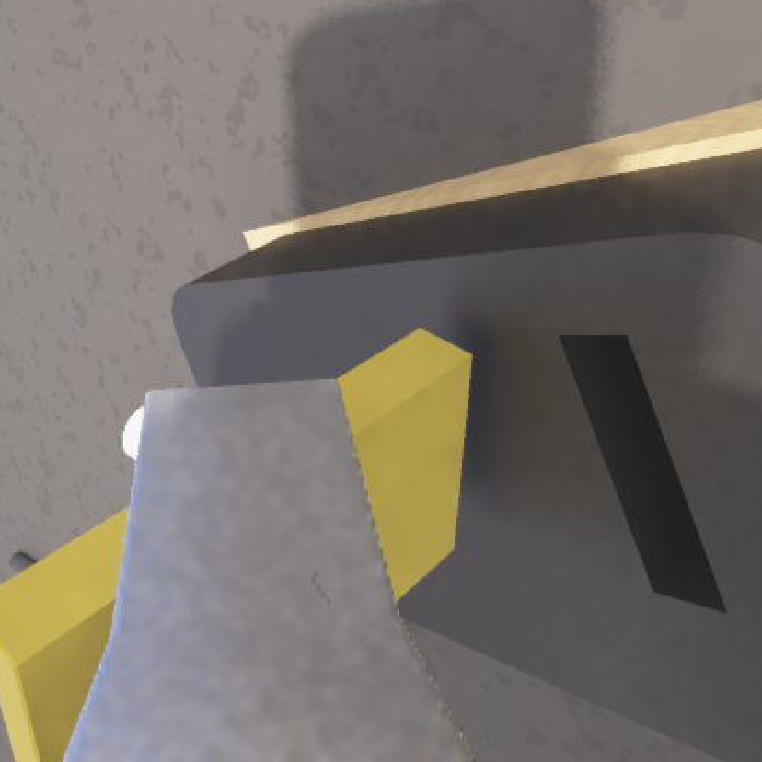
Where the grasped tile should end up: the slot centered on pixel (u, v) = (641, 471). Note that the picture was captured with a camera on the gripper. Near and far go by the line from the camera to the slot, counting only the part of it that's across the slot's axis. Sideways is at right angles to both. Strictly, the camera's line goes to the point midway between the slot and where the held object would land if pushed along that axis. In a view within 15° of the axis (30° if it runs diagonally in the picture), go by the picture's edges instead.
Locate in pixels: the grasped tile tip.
(438, 442)
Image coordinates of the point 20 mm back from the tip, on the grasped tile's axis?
(293, 553)
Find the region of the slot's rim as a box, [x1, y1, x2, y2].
[558, 334, 727, 613]
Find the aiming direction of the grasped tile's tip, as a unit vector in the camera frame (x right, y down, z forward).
[0.75, -0.30, 0.59]
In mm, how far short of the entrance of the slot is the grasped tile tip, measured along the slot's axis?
4 mm
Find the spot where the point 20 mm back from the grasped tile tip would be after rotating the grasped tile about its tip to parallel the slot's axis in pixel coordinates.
(291, 562)
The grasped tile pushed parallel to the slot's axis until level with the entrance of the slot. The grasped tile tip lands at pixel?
(461, 423)
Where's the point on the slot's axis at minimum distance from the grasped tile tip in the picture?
(618, 495)
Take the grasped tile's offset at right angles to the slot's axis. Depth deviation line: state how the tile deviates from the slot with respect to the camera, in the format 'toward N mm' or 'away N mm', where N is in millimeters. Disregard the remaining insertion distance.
away 14 mm
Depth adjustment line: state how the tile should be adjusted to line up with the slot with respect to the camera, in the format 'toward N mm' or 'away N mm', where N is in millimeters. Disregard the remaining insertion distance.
toward 14 mm
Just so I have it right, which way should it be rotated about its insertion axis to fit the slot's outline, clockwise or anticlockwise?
Anticlockwise
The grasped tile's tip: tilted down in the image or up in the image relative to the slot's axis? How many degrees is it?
1.0° down
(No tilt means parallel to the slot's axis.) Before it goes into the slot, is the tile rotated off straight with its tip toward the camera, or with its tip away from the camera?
It's rotated with its tip away from the camera.
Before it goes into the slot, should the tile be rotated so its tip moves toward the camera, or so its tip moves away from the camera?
It should be rotated so its tip moves toward the camera.
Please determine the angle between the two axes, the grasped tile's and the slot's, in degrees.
4.5
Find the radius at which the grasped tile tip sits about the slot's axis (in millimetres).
19
